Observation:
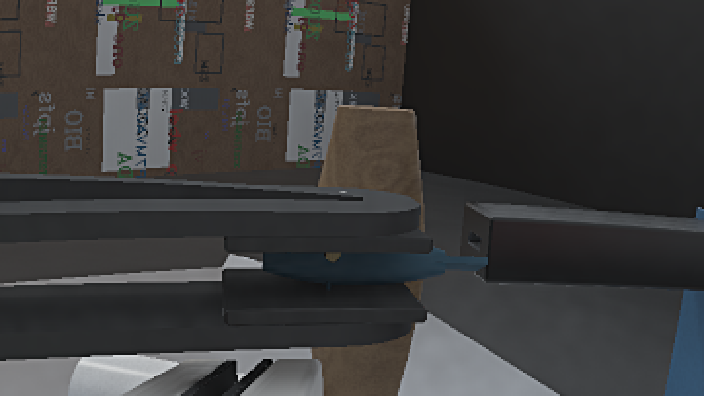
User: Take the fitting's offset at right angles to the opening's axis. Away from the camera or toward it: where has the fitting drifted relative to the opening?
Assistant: Toward it

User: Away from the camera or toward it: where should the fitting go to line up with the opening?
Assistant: Away from it

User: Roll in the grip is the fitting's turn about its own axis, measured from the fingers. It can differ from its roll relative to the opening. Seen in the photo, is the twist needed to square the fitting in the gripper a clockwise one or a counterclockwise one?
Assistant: It's a clockwise twist.

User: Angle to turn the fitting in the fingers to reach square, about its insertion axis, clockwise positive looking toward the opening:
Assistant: +25°

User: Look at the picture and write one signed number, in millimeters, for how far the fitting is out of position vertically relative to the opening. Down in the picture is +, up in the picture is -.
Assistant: +3.6 mm

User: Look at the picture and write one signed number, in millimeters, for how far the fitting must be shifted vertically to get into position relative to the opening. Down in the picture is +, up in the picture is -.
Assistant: -3.6 mm

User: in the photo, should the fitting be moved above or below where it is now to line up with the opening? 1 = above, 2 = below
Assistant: 1

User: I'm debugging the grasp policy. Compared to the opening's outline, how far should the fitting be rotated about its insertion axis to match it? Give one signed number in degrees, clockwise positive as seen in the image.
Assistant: 25°
